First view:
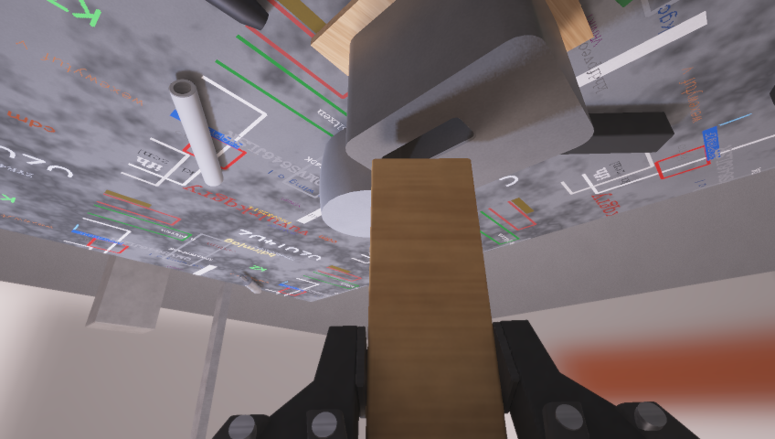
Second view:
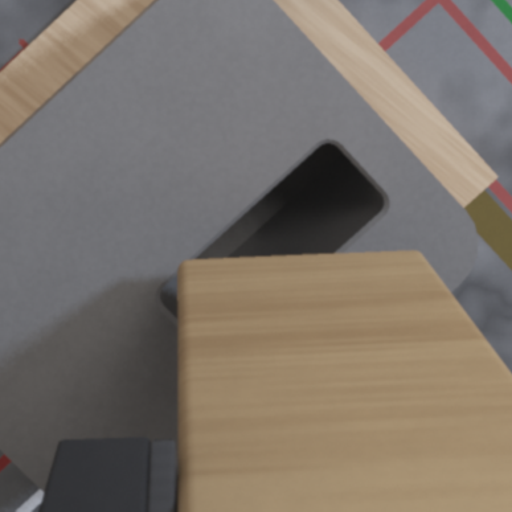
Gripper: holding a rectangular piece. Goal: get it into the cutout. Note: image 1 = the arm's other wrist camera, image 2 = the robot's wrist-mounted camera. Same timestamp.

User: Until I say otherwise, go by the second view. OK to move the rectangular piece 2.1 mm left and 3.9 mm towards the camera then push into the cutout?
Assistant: Not yet. Twist the rectangular piece 41 degrees counterclockwise, as seen from its rear end. Then make that move, and slide it straight in.
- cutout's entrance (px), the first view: (426, 148)
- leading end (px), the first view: (420, 169)
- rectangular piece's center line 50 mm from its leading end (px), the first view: (428, 332)
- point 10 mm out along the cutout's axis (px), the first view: (428, 173)
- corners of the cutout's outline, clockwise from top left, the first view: (379, 159), (456, 117), (476, 136), (401, 173)
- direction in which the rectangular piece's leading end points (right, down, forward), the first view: [0.01, -0.88, 0.47]
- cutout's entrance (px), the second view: (272, 250)
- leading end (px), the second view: (302, 298)
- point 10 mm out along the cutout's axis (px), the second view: (277, 271)
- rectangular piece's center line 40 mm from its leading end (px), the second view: (349, 438)
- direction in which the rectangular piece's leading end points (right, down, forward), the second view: [-0.04, -0.15, 0.99]
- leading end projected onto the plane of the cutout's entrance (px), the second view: (295, 274)
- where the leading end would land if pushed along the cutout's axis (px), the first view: (418, 142)
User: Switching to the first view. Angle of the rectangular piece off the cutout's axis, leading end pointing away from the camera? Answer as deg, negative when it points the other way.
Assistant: +1
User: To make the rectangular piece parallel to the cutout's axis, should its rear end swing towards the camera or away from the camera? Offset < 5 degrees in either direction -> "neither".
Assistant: neither
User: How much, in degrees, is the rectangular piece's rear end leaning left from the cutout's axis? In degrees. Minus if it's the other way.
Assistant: +1
